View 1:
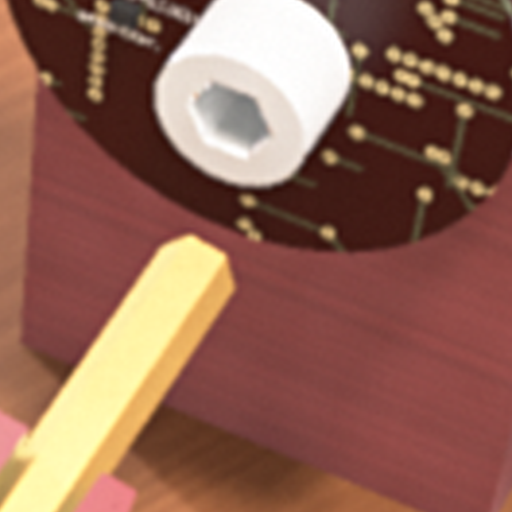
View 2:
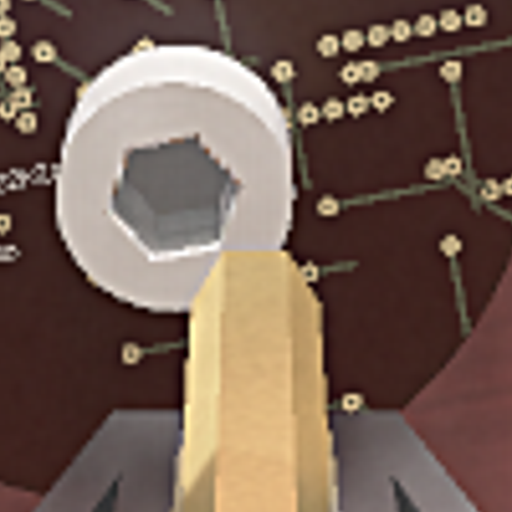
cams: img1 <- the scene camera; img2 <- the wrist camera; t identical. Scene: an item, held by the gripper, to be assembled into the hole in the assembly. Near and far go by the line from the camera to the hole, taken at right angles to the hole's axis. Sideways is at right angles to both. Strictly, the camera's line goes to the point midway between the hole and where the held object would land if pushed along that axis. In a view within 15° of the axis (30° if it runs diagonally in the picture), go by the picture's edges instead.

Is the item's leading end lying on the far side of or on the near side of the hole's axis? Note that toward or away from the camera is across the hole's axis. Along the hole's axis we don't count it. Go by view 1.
Far side
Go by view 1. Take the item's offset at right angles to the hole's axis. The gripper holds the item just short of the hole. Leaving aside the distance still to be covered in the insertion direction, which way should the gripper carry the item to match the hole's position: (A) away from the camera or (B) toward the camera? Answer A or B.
B
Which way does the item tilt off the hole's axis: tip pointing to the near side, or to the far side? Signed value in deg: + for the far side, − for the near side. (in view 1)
-2
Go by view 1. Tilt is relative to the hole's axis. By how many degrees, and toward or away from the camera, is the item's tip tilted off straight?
2 degrees, toward the camera.
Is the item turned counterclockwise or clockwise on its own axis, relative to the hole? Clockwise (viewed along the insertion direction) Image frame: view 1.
Clockwise
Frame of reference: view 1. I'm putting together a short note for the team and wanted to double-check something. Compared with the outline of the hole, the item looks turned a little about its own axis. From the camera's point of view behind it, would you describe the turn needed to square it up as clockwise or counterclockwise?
Counterclockwise
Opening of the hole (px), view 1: (229, 119)
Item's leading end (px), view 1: (200, 264)
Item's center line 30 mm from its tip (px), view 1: (58, 472)
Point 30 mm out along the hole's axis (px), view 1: (95, 309)
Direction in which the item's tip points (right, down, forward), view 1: [0.48, -0.72, 0.50]
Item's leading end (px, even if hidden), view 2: (255, 300)
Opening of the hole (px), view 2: (174, 198)
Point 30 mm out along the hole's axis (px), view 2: (160, 341)
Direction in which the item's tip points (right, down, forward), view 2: [0.00, -0.37, 0.93]
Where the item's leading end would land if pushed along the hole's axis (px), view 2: (255, 224)
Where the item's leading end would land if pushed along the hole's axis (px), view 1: (273, 159)
